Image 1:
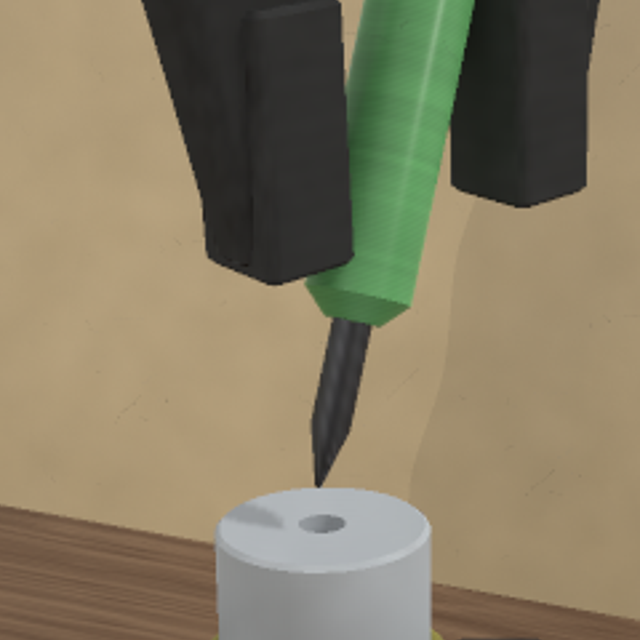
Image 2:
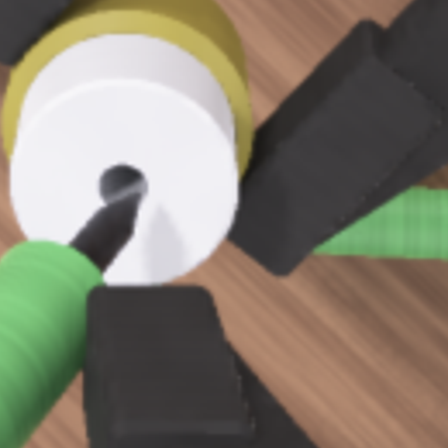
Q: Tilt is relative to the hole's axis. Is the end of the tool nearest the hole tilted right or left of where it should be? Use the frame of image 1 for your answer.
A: left
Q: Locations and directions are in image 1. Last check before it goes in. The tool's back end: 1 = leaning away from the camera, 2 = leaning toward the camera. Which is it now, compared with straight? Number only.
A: 1
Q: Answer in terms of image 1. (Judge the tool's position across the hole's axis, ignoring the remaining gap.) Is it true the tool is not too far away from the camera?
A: Yes
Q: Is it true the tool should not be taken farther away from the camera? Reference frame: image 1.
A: No
